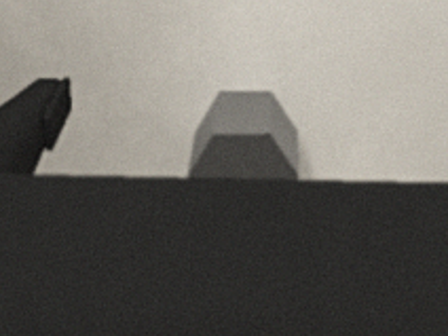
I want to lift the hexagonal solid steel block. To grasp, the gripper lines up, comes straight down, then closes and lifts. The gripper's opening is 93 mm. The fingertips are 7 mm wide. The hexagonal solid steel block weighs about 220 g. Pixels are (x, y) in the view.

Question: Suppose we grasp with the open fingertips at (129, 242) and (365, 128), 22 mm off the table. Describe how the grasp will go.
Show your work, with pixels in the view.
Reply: Way in: clear.
The fingers overlap it by 10 mm from their tips.
Width at the pads: 31 mm
Once gripped, the pads press on it head-on.
Weight: about 220 g
Center of mass: (244, 153), 9 mm horizontally from the middle of where it's gripped
The pads can hold that.
Answer: It's held firmly, and lifts cleanly.
